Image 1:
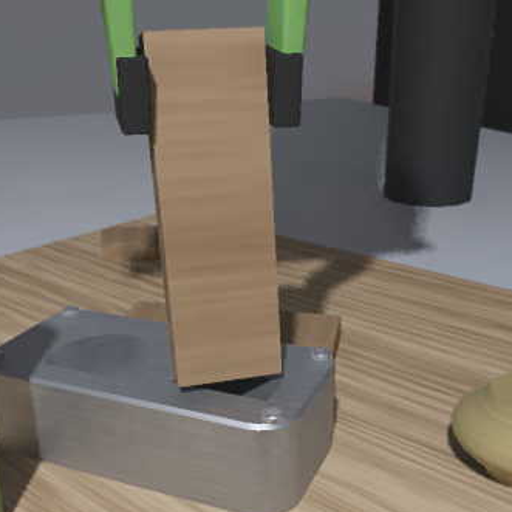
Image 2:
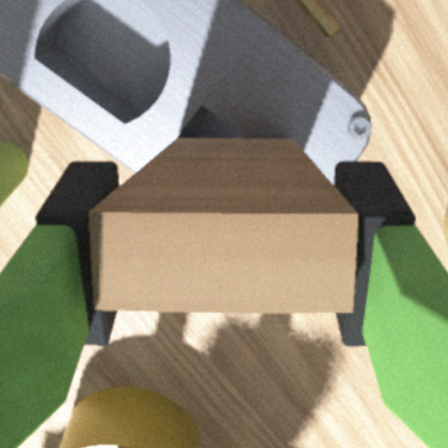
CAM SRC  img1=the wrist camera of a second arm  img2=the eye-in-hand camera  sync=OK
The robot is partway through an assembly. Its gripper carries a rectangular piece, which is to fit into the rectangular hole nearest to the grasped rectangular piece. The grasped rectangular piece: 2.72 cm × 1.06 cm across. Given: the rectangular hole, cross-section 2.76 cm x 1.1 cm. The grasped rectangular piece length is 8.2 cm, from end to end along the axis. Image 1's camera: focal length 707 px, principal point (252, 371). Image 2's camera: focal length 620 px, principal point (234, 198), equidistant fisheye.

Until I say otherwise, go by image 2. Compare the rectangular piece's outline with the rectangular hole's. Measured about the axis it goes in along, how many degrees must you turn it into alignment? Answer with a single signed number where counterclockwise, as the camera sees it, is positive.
-37.6 degrees
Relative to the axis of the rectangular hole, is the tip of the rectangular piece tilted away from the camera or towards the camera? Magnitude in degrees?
8.9° away
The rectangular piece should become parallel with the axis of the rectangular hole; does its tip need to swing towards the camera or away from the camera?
towards
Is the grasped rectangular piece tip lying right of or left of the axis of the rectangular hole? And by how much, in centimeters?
0.00 cm
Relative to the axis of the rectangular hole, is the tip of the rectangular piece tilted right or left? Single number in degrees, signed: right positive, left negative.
0.7
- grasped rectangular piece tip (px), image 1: (226, 373)
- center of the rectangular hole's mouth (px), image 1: (226, 382)
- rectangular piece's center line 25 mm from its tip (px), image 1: (219, 280)
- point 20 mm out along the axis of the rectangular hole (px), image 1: (224, 312)
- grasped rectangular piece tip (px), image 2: (234, 161)
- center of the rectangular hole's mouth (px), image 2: (234, 158)
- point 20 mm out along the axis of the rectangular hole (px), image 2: (234, 184)
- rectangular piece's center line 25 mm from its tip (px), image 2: (232, 177)
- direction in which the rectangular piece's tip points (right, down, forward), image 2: [0.02, -0.19, 0.98]
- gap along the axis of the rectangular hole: 0.25 cm
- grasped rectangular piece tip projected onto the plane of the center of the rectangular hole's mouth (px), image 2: (234, 158)
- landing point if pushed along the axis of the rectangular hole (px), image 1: (227, 382)
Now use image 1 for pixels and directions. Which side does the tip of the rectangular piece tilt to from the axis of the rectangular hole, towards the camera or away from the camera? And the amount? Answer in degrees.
8.6° towards
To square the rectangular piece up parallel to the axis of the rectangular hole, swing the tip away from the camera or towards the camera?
away
